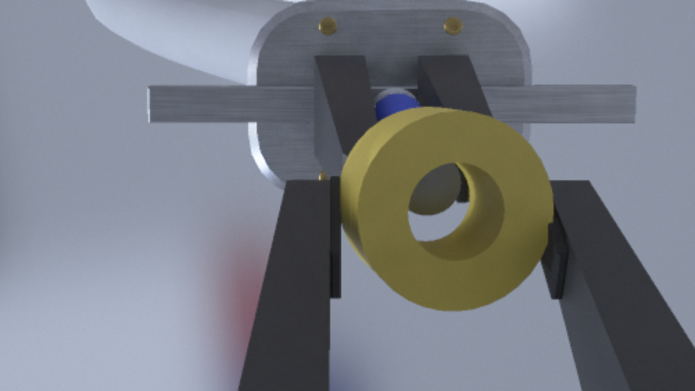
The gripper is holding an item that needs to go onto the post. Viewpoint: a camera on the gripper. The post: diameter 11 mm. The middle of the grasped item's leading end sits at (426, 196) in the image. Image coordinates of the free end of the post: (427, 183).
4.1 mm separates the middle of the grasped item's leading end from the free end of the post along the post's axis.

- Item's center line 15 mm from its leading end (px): (451, 209)
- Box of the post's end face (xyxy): [394, 150, 460, 215]
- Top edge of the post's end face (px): (428, 150)
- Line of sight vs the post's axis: 12°
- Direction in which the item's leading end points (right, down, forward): [-0.13, -0.06, 0.99]
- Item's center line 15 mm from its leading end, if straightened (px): (435, 218)
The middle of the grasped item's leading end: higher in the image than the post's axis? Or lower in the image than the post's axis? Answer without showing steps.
Lower
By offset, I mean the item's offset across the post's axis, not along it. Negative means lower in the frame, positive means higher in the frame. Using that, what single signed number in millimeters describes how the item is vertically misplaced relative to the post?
-1.5 mm
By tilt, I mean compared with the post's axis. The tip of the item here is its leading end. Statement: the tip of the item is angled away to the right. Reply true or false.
false
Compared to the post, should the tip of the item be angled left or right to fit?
Right.
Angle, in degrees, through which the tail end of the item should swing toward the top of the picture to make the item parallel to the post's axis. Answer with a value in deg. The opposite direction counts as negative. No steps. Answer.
-5
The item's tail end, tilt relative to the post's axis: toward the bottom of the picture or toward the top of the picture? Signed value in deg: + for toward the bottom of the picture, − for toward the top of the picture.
-5
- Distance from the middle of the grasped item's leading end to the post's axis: 1.5 mm
